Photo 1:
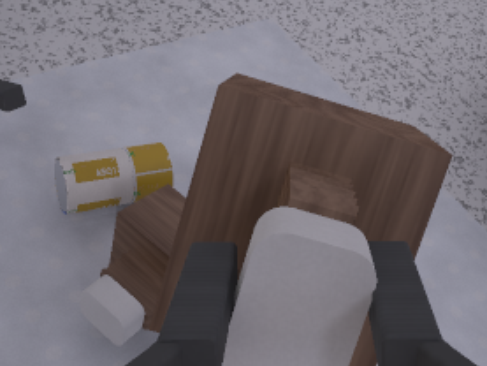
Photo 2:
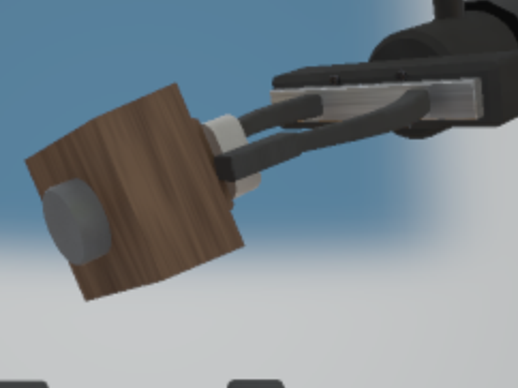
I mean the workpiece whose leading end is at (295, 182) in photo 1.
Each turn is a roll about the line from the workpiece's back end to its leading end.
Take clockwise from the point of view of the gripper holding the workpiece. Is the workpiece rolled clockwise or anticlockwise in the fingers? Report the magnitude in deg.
clockwise, 17 degrees
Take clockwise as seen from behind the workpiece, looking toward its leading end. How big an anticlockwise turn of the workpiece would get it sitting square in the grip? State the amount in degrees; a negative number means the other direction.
17
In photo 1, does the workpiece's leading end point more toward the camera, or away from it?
away
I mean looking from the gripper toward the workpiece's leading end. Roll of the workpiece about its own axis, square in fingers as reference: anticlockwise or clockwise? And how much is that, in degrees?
clockwise, 17 degrees
